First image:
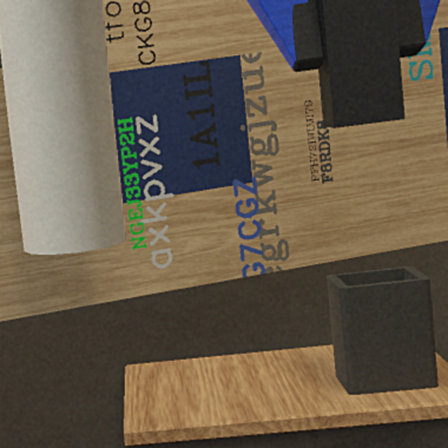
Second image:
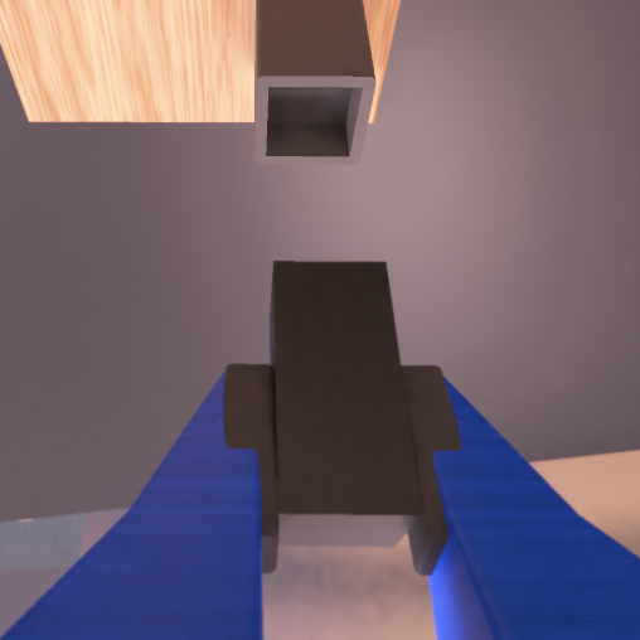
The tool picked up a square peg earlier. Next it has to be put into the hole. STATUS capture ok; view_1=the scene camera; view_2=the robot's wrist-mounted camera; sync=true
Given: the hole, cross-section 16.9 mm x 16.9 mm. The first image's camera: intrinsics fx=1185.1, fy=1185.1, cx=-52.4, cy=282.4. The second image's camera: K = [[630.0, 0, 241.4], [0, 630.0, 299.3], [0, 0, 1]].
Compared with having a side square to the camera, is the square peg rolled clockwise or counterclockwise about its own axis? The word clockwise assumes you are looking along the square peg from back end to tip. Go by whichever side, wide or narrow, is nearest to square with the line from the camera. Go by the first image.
counterclockwise
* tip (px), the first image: (362, 122)
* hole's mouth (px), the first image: (376, 277)
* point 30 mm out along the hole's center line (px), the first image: (366, 158)
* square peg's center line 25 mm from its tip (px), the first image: (354, 20)
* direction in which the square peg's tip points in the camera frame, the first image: [0.14, 0.98, 0.14]
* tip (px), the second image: (323, 292)
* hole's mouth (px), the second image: (311, 123)
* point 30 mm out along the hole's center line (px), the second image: (320, 248)
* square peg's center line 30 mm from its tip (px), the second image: (337, 483)
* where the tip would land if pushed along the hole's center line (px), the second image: (311, 123)
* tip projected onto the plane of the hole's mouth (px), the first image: (376, 276)
